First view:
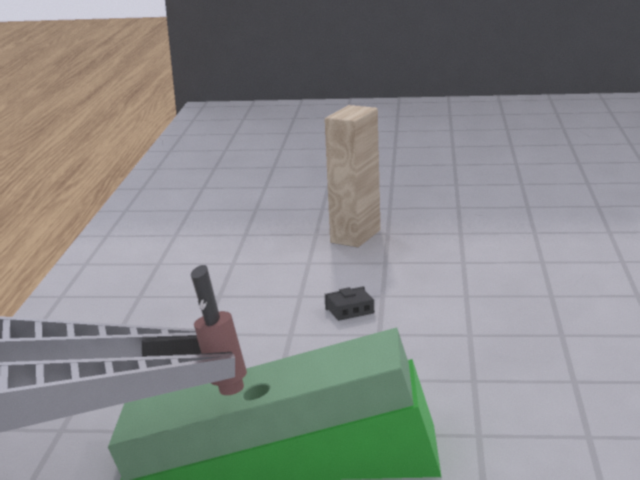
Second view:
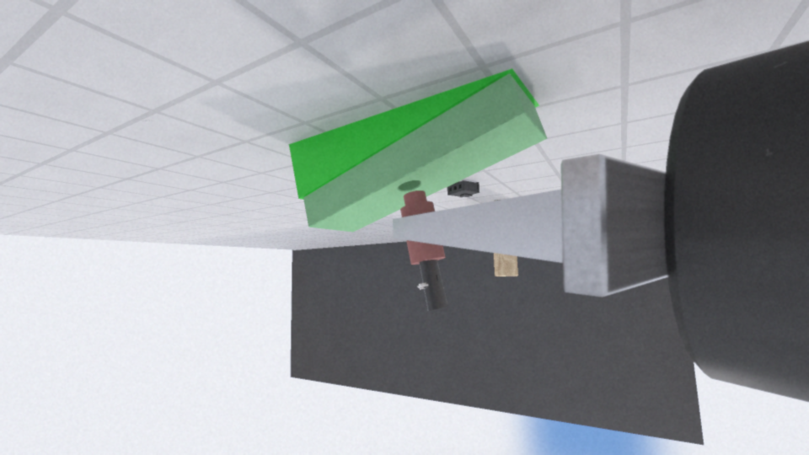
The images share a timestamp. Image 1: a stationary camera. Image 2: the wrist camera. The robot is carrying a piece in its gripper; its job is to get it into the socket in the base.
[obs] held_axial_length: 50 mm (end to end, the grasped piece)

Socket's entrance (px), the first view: (255, 391)
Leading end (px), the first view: (232, 389)
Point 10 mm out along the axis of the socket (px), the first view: (247, 370)
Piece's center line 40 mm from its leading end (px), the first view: (205, 295)
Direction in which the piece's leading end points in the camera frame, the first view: [0.22, 0.92, 0.32]
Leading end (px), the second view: (414, 193)
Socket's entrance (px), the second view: (409, 186)
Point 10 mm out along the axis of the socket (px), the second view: (415, 205)
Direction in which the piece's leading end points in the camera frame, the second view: [-0.20, -0.96, 0.18]
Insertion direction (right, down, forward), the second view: [-0.24, -0.93, 0.27]
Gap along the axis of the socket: 8.3 mm
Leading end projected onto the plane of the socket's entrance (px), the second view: (409, 176)
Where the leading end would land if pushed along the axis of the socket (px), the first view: (239, 407)

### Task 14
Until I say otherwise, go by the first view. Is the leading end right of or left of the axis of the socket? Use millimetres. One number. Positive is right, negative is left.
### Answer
-8.3

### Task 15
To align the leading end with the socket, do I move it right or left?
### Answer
Right

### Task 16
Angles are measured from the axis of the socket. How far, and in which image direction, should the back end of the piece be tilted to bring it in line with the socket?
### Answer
6° to the left

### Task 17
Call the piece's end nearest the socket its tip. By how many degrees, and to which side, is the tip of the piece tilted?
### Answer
6° to the left

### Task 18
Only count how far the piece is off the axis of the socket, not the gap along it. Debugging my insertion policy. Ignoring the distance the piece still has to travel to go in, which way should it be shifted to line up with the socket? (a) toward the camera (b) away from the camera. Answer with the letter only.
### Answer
b

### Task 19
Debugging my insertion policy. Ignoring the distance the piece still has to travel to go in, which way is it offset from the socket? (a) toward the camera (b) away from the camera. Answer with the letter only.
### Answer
a
